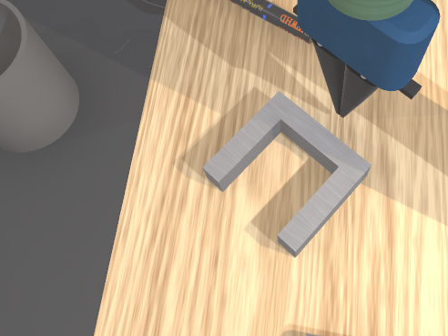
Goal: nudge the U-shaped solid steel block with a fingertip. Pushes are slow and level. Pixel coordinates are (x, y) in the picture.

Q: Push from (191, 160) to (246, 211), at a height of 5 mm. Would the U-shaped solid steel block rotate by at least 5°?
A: Yes.
